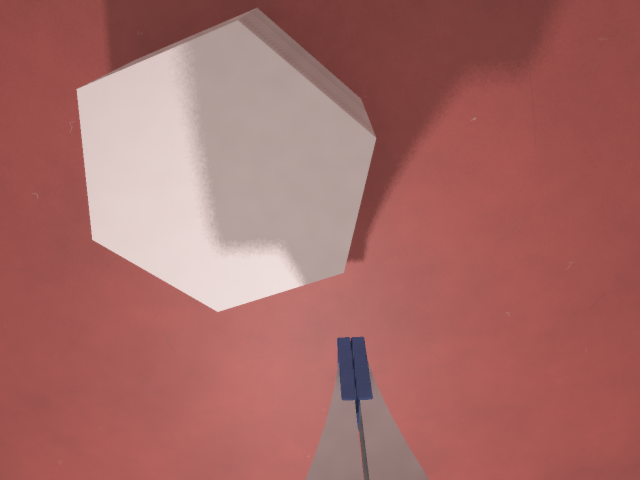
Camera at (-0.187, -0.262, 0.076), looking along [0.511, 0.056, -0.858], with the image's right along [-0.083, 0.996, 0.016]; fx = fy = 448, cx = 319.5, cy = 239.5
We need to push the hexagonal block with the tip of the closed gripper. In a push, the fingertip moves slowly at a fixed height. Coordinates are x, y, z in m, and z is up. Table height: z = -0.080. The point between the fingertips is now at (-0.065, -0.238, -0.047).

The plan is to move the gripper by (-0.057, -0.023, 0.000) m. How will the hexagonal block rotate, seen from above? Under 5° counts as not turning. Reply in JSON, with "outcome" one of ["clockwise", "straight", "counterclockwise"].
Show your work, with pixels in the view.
The push goes from (350, 352) to (297, 214).
In the view, it goes mostly up.
The center of mass is at (236, 163). Projected to the push's height, it's at (231, 178).
The push's line passes right of the center of mass.
Pushing up, right of the center of mass, turns it counterclockwise.
Answer: {"outcome": "counterclockwise"}
